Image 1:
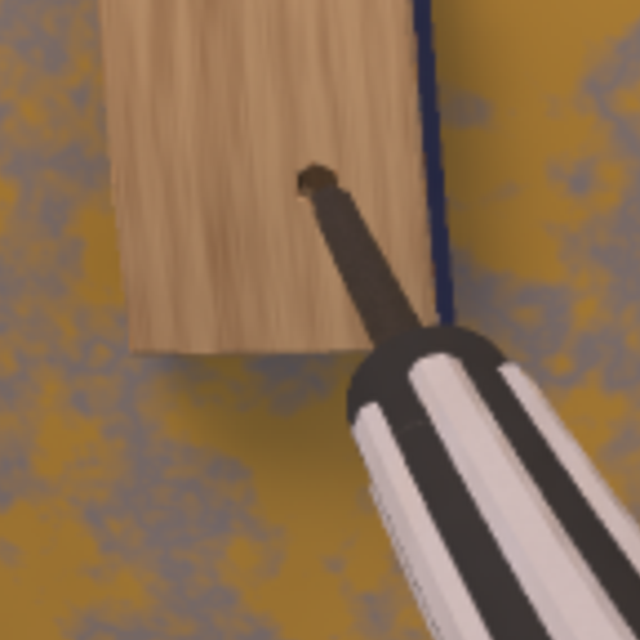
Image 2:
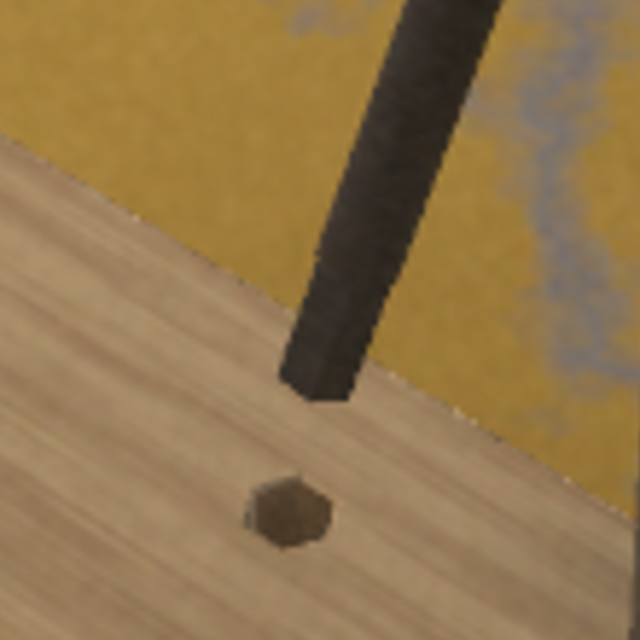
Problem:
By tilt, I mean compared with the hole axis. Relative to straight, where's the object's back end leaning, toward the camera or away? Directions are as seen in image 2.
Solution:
It's leaning away from the camera.

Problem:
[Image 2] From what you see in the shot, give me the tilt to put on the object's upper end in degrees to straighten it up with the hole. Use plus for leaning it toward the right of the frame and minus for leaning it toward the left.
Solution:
-15.5°

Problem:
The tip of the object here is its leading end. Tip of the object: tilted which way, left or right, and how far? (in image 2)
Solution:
15.5° to the left

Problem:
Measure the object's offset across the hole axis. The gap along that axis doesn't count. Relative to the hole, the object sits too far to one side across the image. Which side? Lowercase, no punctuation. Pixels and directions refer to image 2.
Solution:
right

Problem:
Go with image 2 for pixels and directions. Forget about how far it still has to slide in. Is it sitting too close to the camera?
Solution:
No

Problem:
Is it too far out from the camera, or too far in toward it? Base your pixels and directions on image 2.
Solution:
Too far out from the camera, 1.9 mm.

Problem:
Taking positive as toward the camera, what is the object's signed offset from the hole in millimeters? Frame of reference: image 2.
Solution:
-1.9 mm
